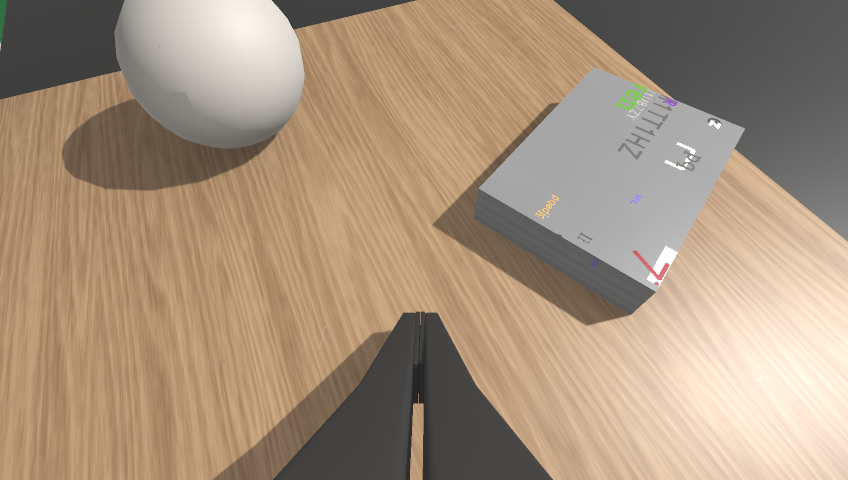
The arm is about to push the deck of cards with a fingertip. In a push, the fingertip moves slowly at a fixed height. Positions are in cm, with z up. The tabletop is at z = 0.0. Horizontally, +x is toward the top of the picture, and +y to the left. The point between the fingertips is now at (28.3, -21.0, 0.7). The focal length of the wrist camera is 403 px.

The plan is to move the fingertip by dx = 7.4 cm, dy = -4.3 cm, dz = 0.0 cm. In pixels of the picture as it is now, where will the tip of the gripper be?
(517, 167)

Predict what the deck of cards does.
It slides, and turns clockwise by about 25° (seen from above).
